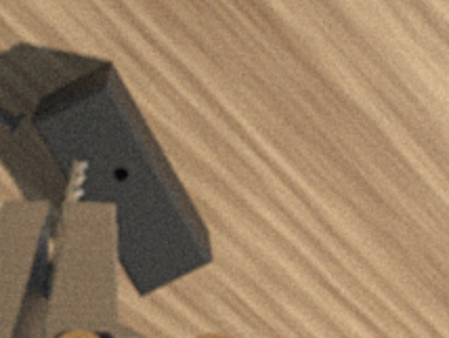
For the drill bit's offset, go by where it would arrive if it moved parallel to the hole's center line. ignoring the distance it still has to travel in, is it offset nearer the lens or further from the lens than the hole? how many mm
nearer the lens, 4.9 mm
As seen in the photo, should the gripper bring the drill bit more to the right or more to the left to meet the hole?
It should bring it more to the right.
